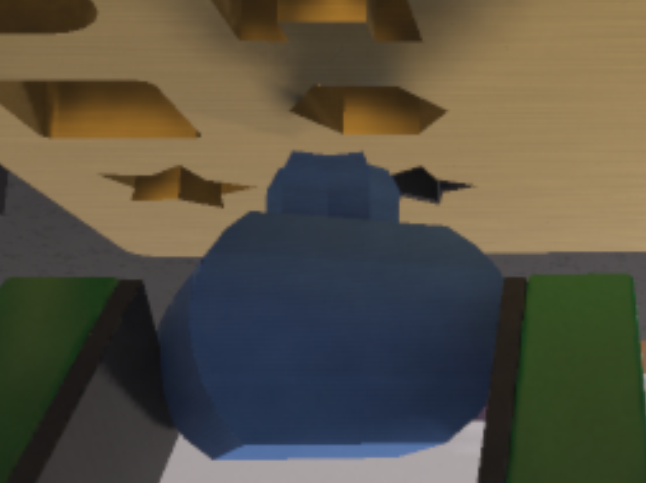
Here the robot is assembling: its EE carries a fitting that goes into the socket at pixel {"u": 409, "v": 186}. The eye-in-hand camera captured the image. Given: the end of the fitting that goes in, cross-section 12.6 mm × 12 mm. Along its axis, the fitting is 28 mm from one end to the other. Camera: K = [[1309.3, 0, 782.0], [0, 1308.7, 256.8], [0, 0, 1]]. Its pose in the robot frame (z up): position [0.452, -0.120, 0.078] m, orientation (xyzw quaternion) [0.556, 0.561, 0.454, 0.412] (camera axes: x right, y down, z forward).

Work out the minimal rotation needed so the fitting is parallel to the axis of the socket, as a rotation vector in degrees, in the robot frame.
[1, -2, 0]

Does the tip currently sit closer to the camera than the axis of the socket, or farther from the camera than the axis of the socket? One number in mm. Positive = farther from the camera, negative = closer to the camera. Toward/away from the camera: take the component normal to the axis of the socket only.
-15.8

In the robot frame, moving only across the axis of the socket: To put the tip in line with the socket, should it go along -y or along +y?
+y

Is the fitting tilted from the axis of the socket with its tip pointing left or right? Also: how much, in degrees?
1 degree left

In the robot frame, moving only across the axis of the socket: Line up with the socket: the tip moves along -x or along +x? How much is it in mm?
17.2 mm +x

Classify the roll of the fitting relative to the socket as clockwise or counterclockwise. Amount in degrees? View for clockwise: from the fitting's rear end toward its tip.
25 degrees clockwise

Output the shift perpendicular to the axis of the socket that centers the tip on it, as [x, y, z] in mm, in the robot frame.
[17.2, 3.4, 0.0]

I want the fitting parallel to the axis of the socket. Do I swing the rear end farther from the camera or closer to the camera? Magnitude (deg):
2 degrees closer

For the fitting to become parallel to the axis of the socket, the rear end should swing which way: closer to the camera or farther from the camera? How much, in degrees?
2 degrees closer

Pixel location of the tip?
(332, 164)

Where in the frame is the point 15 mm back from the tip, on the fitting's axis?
(329, 314)

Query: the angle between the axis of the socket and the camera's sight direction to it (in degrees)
73

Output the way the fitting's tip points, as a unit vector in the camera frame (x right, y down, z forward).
[-0.06, -0.98, 0.21]

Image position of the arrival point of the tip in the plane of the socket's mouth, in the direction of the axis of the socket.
(333, 134)

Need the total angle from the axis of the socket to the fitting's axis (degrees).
2
